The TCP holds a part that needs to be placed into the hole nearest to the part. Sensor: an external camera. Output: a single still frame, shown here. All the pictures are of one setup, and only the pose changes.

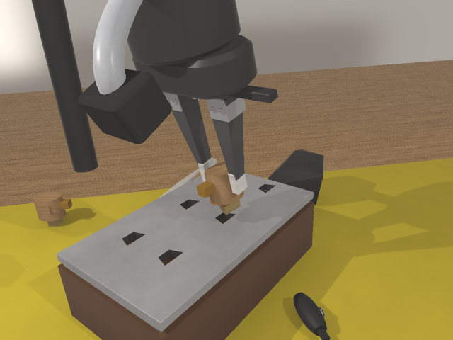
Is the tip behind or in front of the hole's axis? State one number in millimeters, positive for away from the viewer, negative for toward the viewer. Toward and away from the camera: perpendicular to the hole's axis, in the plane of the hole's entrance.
-6.5
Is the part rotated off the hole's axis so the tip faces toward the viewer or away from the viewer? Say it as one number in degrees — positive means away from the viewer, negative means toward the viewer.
-3
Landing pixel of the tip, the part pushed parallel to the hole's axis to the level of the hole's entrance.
(229, 220)
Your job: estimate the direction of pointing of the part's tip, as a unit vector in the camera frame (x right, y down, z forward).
[0.16, 0.92, 0.36]

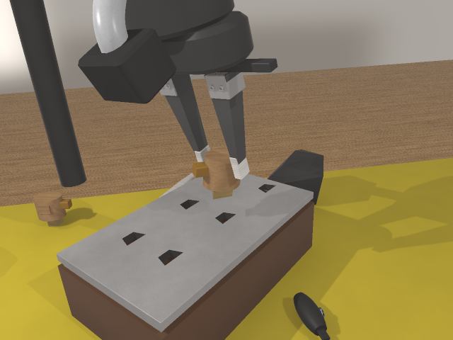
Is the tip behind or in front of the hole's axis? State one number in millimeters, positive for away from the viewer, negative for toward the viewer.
-2.8
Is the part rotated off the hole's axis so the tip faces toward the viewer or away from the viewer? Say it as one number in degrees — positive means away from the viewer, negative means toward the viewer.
7
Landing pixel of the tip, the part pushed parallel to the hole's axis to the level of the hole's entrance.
(221, 218)
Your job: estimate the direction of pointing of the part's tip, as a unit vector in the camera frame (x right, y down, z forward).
[-0.10, 0.85, 0.51]

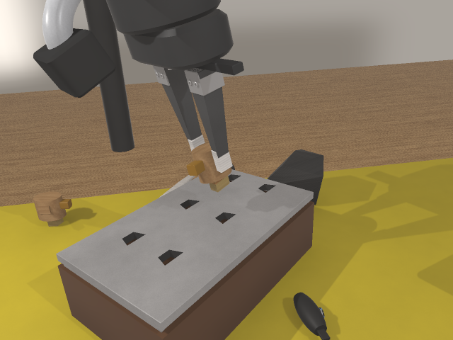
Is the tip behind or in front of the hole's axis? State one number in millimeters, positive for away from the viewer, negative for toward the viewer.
4.6
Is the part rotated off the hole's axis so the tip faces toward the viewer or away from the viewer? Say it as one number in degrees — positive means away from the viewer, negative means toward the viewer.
-4
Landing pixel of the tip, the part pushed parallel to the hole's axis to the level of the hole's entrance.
(221, 214)
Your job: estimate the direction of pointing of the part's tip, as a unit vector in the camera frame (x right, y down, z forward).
[0.24, 0.91, 0.35]

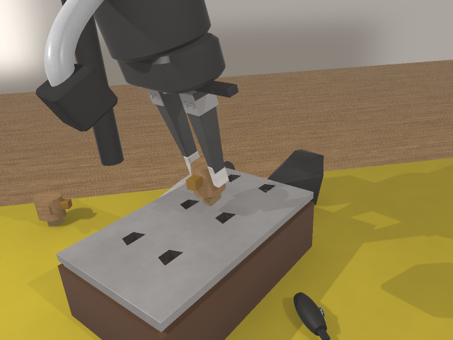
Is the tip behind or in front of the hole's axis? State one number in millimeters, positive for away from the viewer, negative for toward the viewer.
9.0
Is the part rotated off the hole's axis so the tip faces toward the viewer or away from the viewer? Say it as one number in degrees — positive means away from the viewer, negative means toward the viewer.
0
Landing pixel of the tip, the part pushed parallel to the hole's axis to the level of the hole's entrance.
(212, 212)
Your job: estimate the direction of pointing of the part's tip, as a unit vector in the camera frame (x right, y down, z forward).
[0.08, 0.91, 0.41]

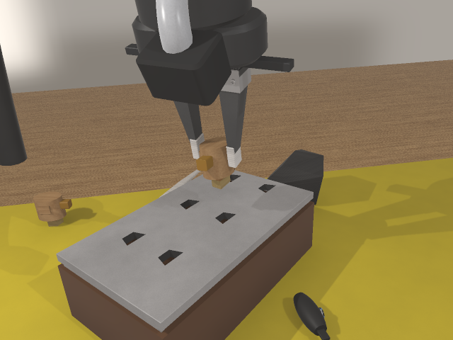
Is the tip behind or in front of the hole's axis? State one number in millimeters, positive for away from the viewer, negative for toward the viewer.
4.6
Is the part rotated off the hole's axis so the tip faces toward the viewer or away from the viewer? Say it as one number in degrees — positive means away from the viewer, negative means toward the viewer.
-3
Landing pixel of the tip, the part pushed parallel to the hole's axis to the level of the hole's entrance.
(222, 214)
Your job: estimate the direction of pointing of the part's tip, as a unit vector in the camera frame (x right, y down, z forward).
[0.10, 0.92, 0.37]

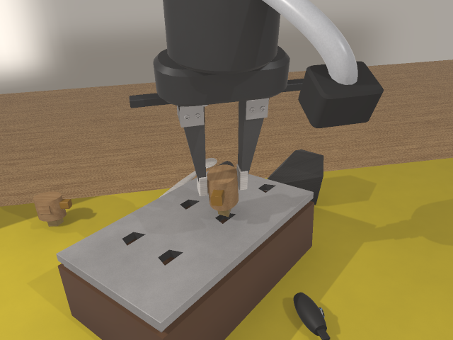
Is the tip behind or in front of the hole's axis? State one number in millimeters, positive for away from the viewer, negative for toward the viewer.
3.9
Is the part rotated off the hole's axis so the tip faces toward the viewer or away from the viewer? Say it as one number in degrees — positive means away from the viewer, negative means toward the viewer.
5
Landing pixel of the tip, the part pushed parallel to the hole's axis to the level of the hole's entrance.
(225, 214)
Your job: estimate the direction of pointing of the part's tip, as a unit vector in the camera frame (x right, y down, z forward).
[0.07, 0.87, 0.50]
